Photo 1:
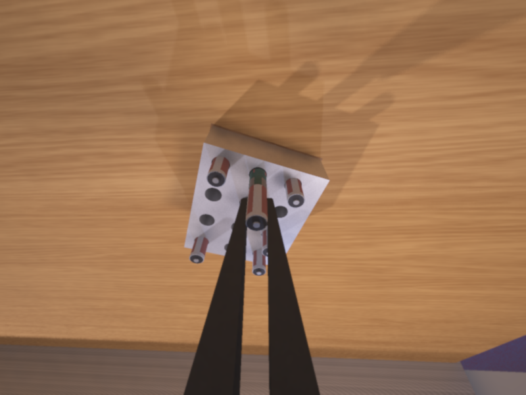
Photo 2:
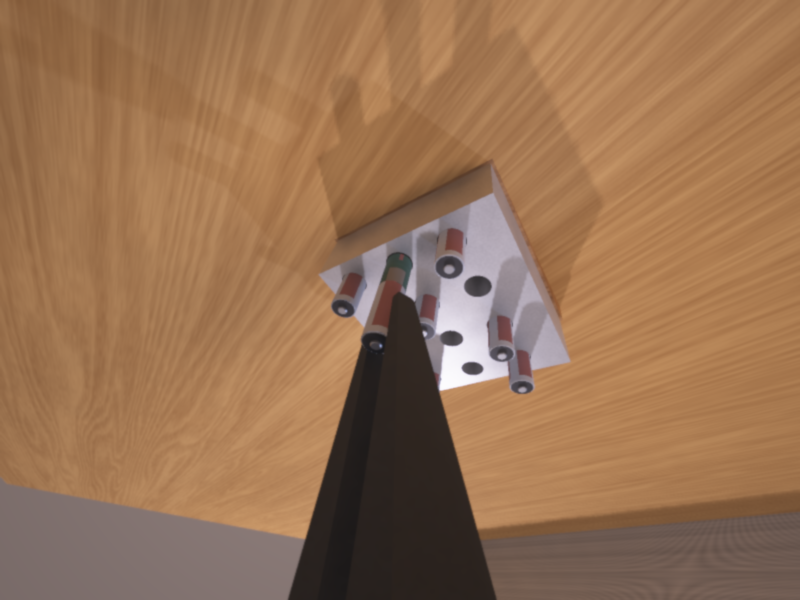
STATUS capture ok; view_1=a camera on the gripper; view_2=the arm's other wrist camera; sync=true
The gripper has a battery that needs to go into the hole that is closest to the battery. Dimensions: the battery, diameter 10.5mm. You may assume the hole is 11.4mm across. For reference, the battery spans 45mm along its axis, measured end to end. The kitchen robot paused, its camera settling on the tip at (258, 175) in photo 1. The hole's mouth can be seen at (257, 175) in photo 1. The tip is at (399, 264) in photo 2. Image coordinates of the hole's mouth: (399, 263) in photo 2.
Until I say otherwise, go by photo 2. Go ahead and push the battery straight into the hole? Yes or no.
Yes. It's lined up and straight, so guide it straight in.
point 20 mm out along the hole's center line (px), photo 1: (257, 193)
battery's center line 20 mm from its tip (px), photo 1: (257, 193)
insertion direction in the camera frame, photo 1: [0.00, -0.59, 0.81]
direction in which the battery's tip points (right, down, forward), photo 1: [0.00, -0.59, 0.81]
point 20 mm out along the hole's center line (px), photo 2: (390, 294)
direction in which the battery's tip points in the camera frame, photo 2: [0.17, -0.65, 0.75]
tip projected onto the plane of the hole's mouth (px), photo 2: (399, 263)
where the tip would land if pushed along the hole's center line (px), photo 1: (258, 175)
